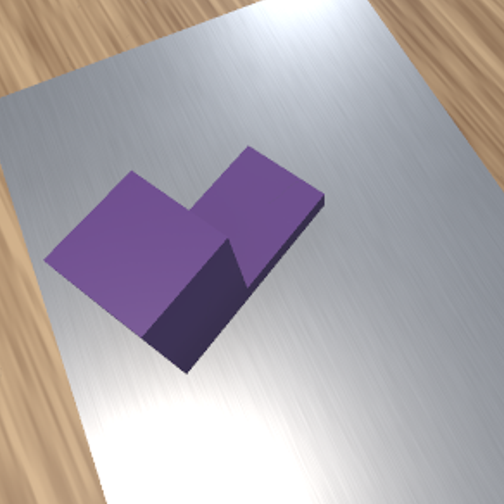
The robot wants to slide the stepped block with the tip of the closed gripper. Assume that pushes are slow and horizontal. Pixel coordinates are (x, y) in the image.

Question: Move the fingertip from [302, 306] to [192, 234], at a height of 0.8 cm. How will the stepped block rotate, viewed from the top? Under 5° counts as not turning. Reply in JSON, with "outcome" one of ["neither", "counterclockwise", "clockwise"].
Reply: {"outcome": "counterclockwise"}
